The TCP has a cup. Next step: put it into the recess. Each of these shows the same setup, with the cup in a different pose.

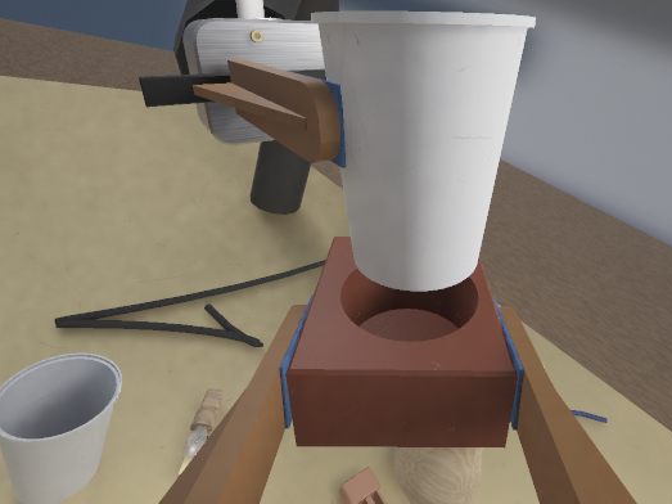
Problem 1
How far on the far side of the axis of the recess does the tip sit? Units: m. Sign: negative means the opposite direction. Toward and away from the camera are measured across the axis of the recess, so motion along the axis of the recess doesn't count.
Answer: -0.002
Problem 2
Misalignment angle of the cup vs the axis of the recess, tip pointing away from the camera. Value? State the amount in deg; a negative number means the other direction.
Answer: 0
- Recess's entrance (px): (409, 290)
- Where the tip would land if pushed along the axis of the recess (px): (414, 294)

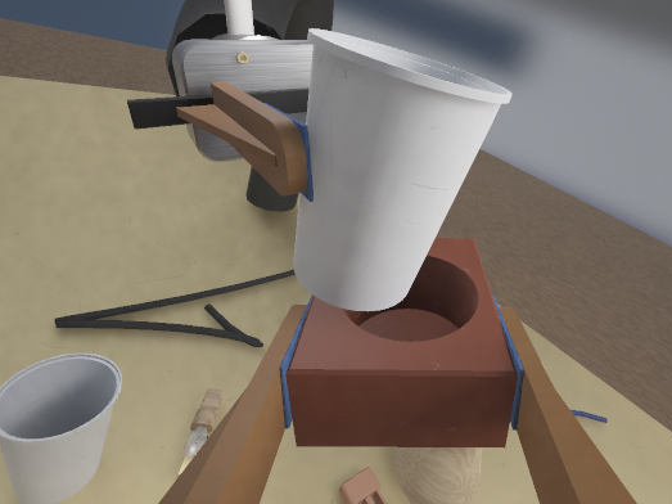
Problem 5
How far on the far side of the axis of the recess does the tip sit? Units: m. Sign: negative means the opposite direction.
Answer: 0.001
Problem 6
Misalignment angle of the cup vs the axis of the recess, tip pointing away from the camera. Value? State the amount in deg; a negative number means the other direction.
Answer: 2
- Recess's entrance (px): (409, 290)
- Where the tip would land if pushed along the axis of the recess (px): (354, 289)

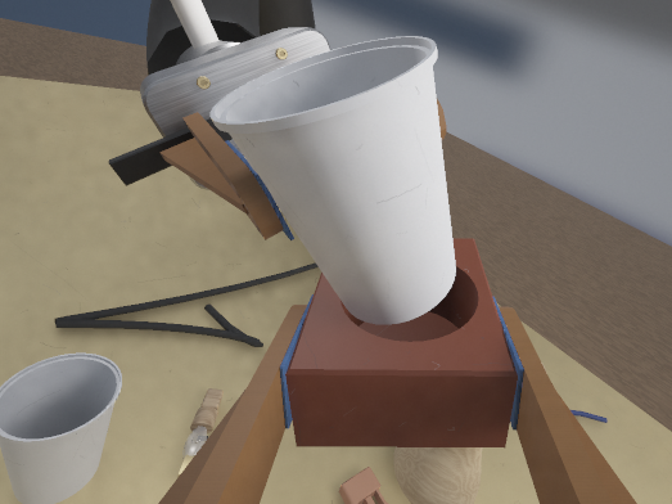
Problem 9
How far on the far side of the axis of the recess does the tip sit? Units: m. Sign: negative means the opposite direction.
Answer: -0.001
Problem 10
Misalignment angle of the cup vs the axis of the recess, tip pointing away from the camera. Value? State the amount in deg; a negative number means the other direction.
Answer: 10
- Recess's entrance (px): (409, 290)
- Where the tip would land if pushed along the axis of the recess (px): (397, 291)

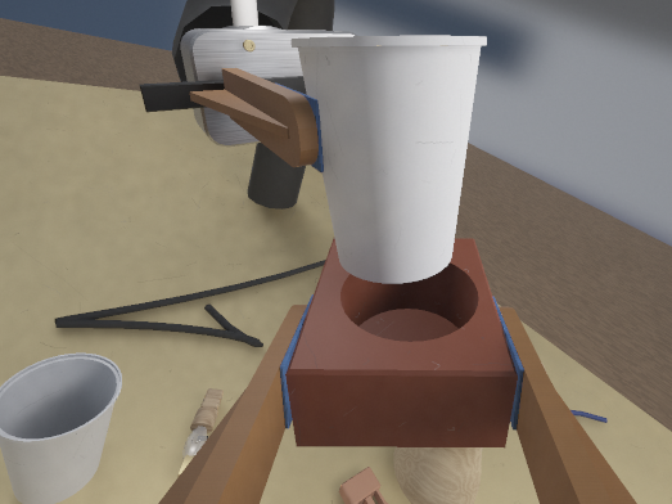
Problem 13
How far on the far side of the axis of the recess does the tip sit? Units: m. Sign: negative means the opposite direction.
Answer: 0.007
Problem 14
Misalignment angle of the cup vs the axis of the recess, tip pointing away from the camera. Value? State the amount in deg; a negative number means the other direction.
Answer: -3
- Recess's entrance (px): (409, 290)
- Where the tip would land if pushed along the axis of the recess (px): (395, 277)

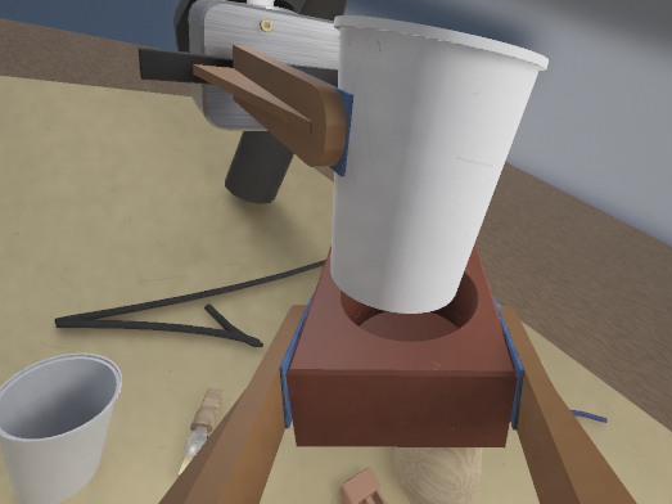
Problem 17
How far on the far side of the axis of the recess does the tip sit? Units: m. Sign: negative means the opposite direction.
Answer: -0.008
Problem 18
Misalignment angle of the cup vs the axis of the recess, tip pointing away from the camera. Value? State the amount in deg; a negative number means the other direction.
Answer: -6
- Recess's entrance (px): (409, 290)
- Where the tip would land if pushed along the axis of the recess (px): (394, 305)

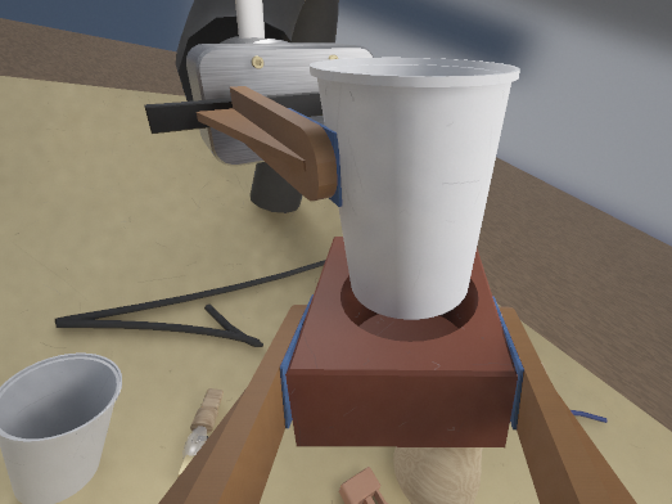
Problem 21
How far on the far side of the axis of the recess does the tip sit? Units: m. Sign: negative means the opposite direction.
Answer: 0.000
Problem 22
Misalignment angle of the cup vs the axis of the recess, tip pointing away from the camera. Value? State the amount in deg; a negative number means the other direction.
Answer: 0
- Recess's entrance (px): (409, 290)
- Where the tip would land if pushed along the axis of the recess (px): (409, 290)

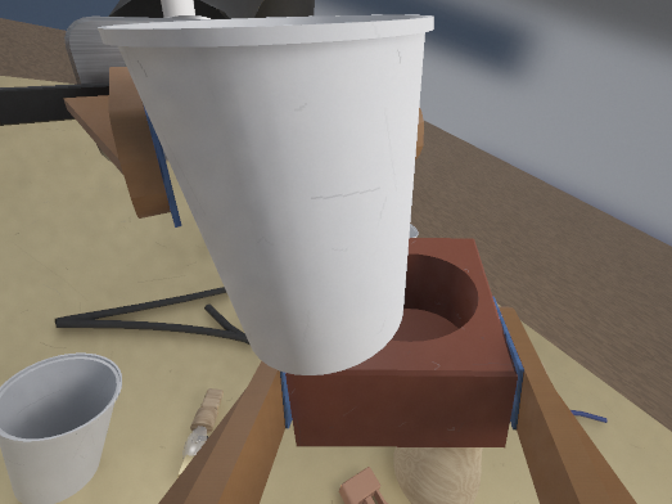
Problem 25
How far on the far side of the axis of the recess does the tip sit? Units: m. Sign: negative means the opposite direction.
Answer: -0.025
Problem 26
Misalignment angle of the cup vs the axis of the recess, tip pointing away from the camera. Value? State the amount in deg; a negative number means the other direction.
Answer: 3
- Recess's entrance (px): (409, 290)
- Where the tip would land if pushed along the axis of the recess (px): (331, 352)

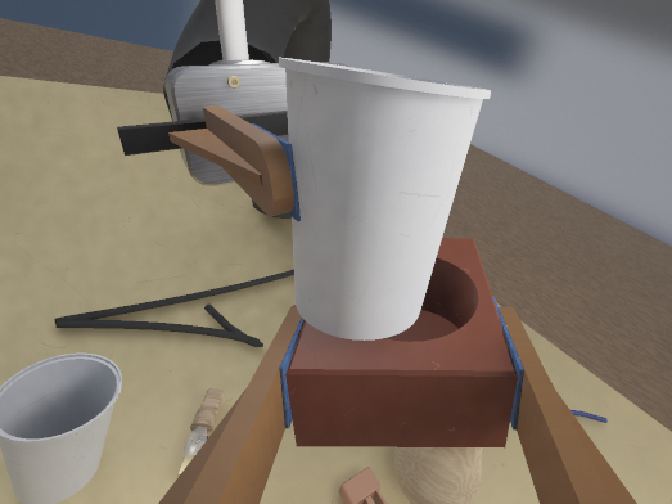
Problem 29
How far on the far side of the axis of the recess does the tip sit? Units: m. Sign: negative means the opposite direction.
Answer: -0.008
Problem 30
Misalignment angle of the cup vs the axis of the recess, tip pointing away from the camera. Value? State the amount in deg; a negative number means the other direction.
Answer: -5
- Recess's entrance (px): (409, 290)
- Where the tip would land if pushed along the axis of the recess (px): (359, 306)
